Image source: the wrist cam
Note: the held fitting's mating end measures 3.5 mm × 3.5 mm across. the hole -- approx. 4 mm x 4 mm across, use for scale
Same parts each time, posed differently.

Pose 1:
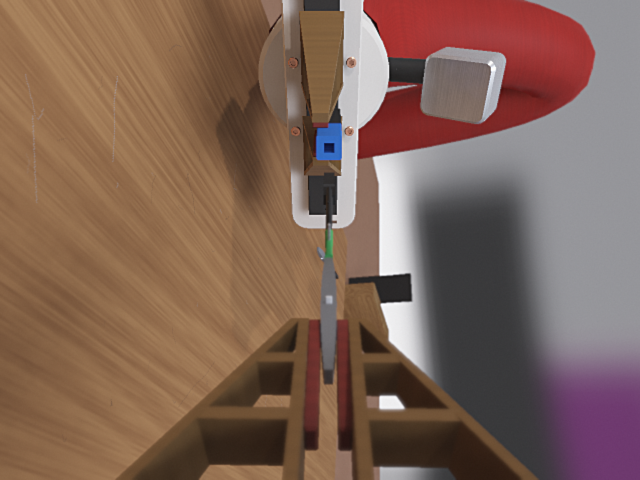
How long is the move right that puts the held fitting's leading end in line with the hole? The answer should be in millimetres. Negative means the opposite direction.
0.0
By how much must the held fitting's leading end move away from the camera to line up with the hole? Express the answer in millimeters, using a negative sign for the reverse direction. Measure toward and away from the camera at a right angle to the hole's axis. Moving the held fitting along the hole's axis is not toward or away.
0.0
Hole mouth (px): (329, 148)
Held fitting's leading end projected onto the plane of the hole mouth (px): (329, 148)

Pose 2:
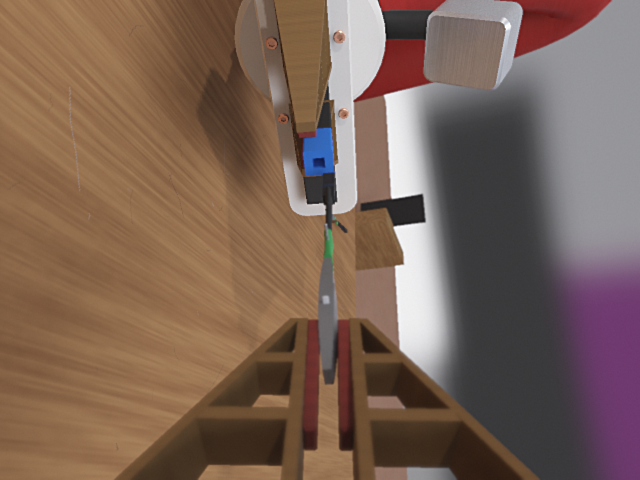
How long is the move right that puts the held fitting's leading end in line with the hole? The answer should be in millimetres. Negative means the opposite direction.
-3.2
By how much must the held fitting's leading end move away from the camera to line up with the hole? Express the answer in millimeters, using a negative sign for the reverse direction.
-4.7
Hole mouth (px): (318, 163)
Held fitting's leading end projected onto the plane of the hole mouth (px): (328, 174)

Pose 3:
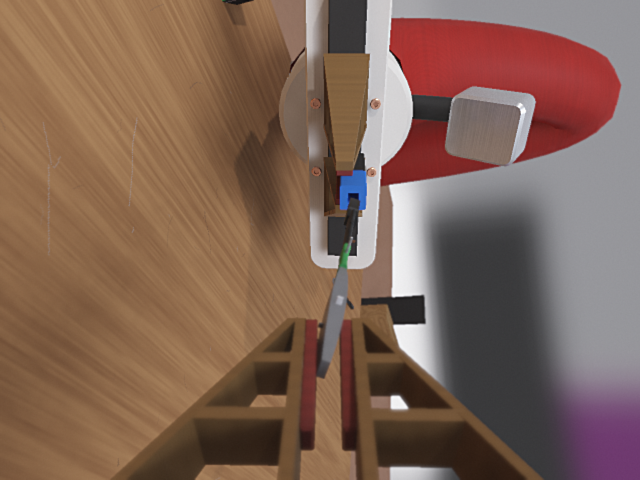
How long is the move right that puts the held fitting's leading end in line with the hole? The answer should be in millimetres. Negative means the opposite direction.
-0.2
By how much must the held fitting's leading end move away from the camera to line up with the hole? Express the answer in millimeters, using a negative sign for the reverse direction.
2.4
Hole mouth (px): (353, 197)
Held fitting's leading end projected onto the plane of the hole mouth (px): (353, 191)

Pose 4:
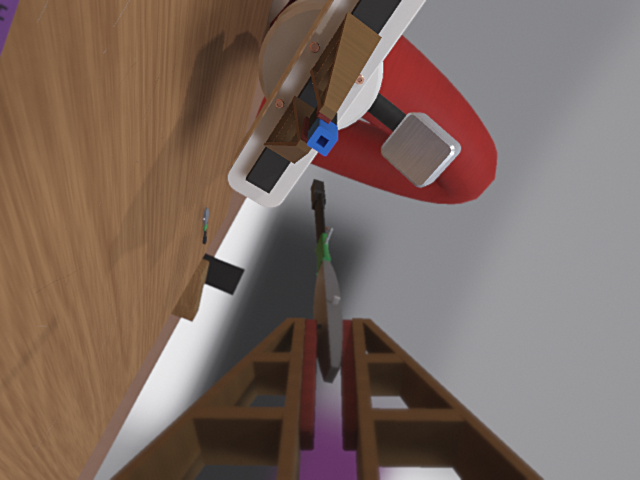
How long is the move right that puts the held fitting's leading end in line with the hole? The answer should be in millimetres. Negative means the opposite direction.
1.2
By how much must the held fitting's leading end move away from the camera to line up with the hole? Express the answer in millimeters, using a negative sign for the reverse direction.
0.1
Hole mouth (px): (322, 141)
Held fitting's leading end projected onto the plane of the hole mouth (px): (319, 141)

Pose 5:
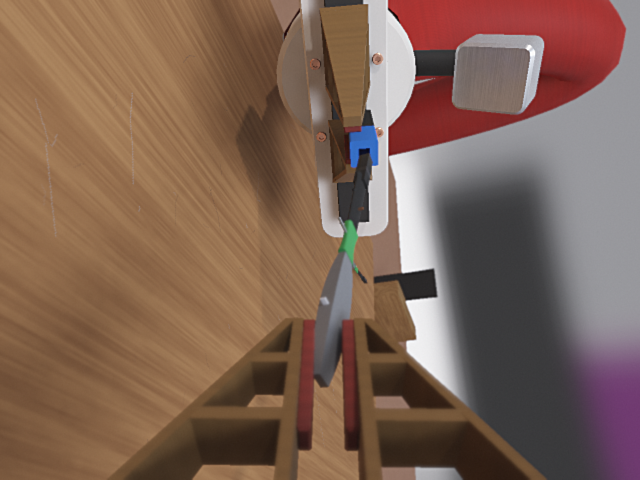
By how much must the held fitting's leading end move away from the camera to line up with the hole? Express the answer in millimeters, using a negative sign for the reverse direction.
3.2
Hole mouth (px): (364, 153)
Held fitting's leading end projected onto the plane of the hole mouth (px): (363, 145)
